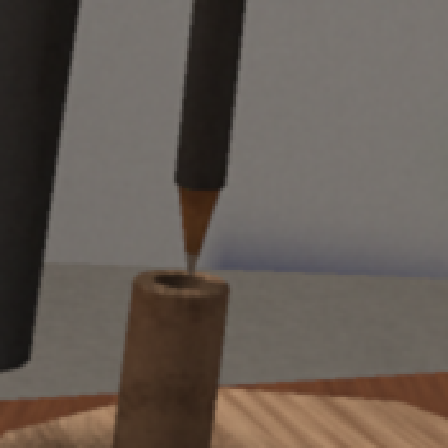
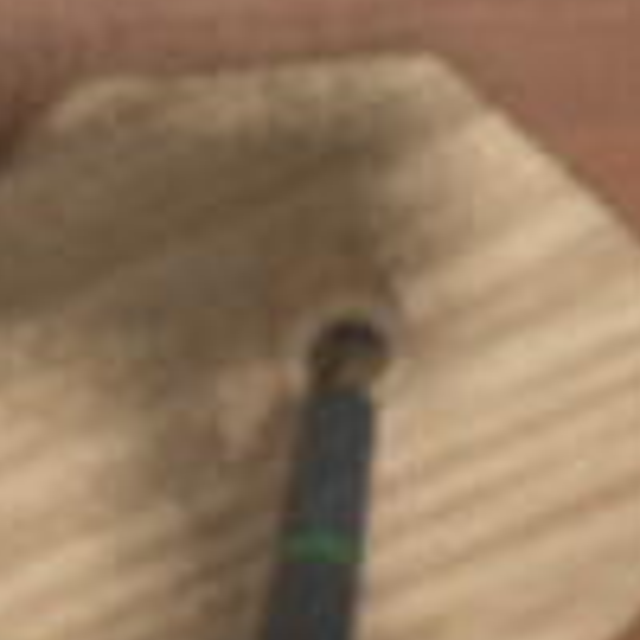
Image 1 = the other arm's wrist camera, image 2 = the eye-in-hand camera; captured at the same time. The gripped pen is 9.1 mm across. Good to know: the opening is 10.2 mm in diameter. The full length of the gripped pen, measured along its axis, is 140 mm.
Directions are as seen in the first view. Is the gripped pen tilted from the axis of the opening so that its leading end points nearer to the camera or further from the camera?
Further
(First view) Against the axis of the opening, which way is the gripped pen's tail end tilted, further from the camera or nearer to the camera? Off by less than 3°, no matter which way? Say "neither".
Nearer
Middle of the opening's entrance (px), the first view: (182, 281)
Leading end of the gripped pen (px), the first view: (190, 274)
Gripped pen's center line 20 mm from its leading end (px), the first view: (202, 162)
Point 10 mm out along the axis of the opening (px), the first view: (189, 223)
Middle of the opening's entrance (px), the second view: (347, 357)
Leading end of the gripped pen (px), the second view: (346, 370)
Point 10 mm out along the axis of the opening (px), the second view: (355, 384)
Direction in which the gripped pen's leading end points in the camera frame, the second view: [0.18, -0.38, 0.91]
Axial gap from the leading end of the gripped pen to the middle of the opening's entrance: 1 mm
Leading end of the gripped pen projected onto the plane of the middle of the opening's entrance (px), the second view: (345, 367)
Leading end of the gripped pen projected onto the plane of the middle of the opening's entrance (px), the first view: (189, 282)
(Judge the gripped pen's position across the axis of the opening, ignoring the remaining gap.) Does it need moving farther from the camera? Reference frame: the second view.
No.
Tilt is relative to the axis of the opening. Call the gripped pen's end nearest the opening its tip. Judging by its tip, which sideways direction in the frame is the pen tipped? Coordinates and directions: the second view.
Right
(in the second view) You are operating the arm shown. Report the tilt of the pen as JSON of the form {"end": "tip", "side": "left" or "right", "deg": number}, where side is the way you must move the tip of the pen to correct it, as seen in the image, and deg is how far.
{"end": "tip", "side": "left", "deg": 8}
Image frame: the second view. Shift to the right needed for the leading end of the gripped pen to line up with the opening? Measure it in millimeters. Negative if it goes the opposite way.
1
